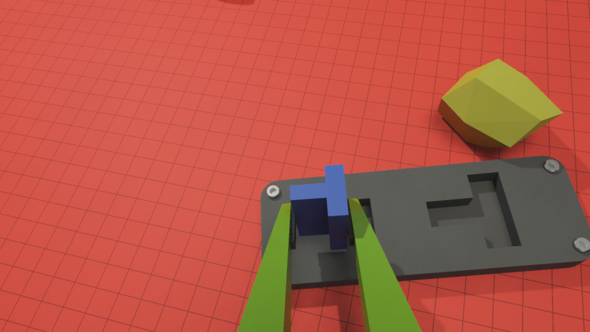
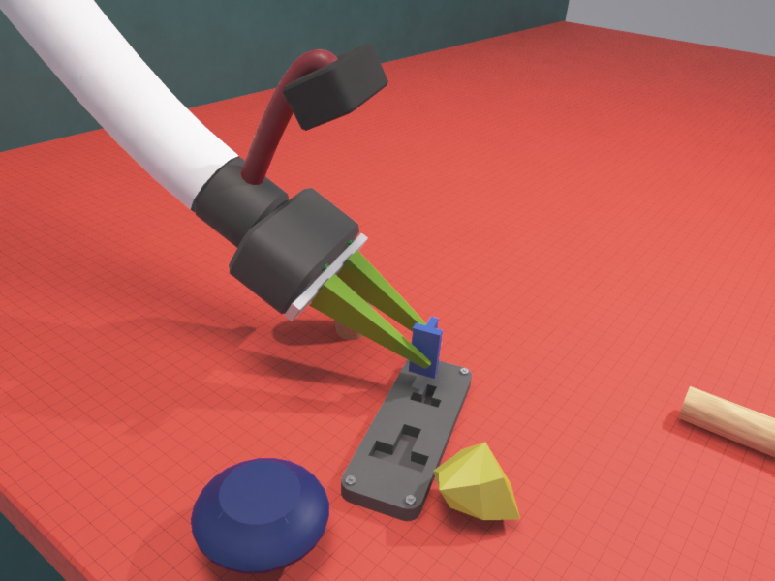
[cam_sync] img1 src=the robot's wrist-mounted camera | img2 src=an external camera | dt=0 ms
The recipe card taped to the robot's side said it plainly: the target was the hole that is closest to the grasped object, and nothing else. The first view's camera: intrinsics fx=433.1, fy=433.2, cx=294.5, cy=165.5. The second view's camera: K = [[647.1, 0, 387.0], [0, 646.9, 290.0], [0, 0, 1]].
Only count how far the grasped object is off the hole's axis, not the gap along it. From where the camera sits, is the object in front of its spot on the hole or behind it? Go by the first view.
in front
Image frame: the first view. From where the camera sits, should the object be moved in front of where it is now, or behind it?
behind
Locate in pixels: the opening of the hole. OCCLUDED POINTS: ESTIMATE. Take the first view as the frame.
(350, 221)
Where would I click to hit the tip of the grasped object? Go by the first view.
(321, 228)
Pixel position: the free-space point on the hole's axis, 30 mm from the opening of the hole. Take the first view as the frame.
(351, 188)
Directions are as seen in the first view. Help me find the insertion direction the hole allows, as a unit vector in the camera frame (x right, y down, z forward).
[0.09, 0.47, 0.88]
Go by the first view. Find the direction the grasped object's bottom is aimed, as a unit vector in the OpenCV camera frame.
[0.09, 0.47, 0.88]
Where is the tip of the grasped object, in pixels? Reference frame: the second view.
(425, 367)
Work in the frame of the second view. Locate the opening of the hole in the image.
(428, 394)
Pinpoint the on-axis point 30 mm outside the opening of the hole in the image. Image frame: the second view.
(432, 355)
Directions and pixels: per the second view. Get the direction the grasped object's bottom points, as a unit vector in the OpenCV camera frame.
[-0.06, 0.85, 0.52]
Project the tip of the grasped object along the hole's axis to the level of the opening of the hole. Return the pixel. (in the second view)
(424, 380)
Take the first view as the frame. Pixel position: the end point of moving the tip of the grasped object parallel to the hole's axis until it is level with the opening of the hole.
(323, 238)
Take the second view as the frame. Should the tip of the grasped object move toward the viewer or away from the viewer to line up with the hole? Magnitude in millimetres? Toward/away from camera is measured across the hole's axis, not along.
12 mm toward
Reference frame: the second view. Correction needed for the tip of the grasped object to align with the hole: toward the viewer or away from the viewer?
Toward
